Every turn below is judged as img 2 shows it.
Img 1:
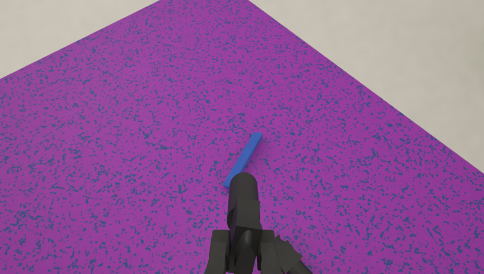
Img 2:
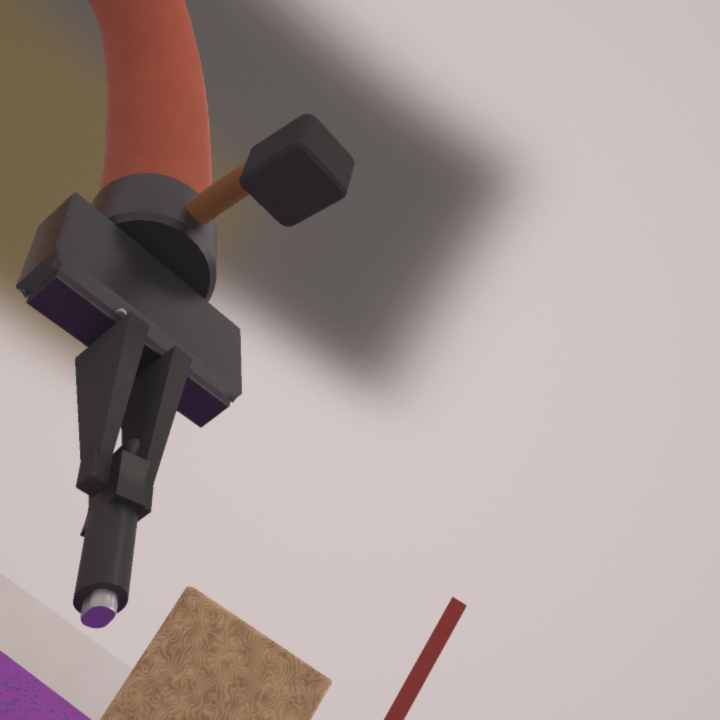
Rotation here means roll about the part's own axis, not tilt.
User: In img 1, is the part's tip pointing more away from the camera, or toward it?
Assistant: Away
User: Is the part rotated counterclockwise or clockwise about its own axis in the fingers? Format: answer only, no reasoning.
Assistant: Counterclockwise
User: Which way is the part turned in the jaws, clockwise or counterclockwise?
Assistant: Counterclockwise
